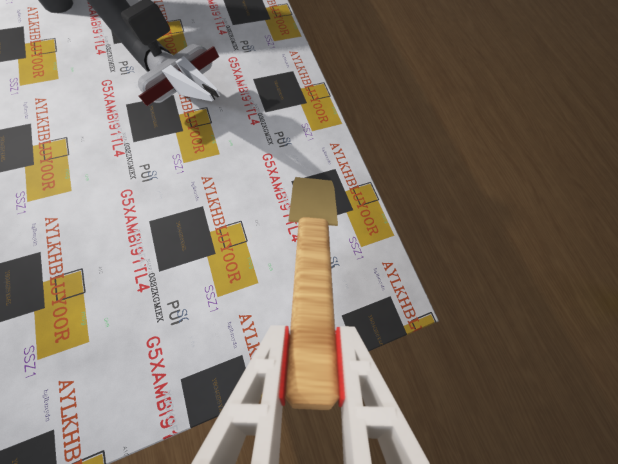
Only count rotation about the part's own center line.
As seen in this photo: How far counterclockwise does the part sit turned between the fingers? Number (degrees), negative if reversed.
-6
